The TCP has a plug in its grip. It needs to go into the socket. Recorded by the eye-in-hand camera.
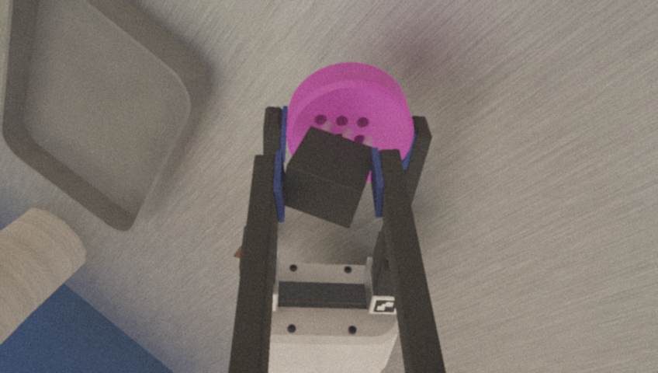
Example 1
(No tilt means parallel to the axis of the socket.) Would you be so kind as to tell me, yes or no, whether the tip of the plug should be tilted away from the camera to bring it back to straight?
No
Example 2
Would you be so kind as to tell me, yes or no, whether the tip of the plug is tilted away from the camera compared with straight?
Yes
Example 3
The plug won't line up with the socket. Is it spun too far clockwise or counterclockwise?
It's spun 6° too far clockwise.
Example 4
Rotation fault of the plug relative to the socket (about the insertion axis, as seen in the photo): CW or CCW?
CW
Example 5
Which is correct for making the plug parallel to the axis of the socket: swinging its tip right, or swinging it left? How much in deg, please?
left, 18 deg
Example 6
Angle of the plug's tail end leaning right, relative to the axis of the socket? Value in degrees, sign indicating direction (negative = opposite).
-18
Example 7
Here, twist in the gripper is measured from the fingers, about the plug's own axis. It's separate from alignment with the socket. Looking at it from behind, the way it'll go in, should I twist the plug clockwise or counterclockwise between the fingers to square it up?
counterclockwise
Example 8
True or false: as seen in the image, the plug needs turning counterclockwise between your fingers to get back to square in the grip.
True
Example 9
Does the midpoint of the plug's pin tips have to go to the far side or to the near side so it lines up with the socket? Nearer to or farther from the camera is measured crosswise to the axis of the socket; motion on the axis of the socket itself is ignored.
near side
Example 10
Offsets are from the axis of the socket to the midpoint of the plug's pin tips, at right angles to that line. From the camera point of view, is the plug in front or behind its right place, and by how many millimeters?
Behind, 1 mm
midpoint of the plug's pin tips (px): [346, 140]
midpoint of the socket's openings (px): [340, 130]
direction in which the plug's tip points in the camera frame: [0.27, -0.59, 0.76]
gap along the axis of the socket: 6 mm
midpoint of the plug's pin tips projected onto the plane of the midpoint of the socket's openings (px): [345, 131]
